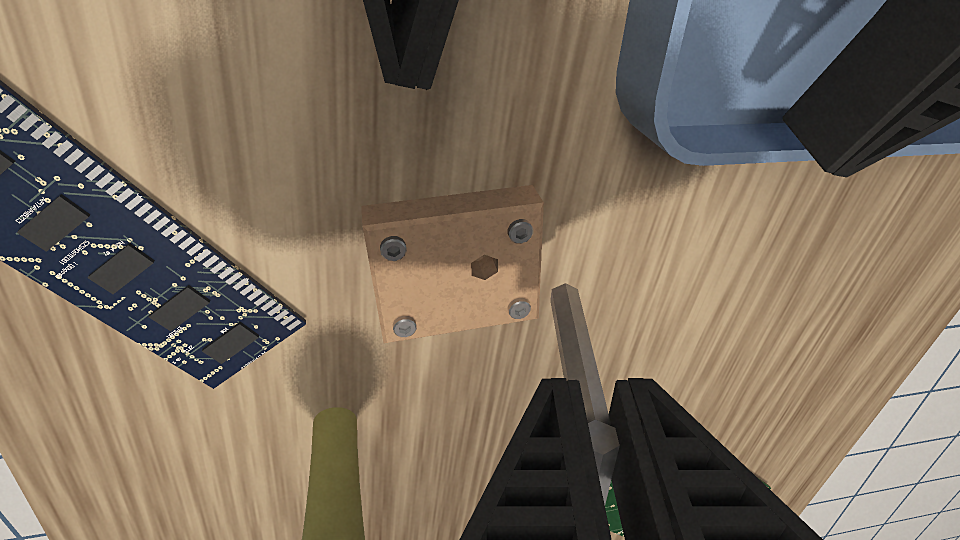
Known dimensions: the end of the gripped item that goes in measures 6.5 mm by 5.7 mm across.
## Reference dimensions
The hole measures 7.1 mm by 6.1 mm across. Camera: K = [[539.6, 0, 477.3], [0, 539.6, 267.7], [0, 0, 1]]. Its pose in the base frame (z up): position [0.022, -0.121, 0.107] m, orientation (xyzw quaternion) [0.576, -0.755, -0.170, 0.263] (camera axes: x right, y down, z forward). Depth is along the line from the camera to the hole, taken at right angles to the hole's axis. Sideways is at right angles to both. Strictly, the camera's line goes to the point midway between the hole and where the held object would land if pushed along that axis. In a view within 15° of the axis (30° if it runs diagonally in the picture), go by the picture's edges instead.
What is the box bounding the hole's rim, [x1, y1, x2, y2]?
[471, 255, 497, 279]

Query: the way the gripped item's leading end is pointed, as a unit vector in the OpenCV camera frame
[0.00, -0.58, 0.81]

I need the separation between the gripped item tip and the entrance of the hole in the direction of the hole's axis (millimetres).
9 mm

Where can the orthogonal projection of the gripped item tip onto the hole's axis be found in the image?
x=494, y=292

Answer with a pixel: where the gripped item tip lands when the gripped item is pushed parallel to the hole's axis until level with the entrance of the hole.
x=550, y=269

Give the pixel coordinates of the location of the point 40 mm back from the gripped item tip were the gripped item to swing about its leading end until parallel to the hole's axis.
x=646, y=445

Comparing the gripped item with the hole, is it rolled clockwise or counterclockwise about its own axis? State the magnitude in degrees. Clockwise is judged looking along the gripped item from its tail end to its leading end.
Clockwise, 2°

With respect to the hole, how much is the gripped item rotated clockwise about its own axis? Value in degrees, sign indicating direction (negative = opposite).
2

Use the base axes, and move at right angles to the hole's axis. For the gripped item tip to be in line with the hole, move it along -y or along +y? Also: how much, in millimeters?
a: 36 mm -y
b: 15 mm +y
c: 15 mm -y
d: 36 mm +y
b

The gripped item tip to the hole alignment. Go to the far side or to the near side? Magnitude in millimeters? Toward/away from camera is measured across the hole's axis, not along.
Near side, 9 mm

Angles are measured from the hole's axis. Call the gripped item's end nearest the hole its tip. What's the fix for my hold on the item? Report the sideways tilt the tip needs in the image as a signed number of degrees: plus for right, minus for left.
-11°

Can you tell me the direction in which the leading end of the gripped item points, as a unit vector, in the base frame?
[-0.03, -0.20, -0.98]

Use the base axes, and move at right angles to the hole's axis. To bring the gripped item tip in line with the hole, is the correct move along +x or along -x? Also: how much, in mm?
+x, 6 mm

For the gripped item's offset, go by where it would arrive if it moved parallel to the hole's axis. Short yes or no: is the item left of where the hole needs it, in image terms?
No

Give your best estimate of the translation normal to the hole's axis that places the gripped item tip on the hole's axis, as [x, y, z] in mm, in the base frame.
[5.8, 14.7, 0.0]
